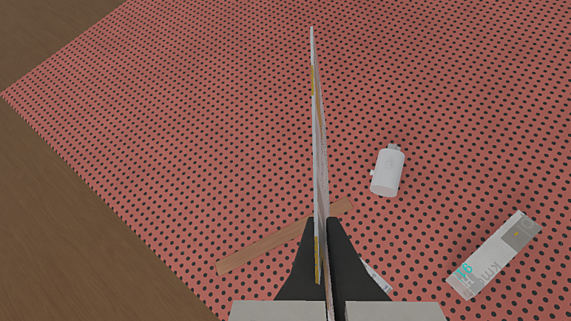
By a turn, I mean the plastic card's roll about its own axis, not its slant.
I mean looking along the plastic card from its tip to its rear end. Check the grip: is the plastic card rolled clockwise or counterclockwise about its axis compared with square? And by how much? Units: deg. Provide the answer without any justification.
clockwise, 8°

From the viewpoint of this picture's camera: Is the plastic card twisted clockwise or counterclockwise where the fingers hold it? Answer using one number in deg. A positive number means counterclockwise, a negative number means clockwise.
+8

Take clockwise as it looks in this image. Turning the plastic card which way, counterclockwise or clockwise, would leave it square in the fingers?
clockwise
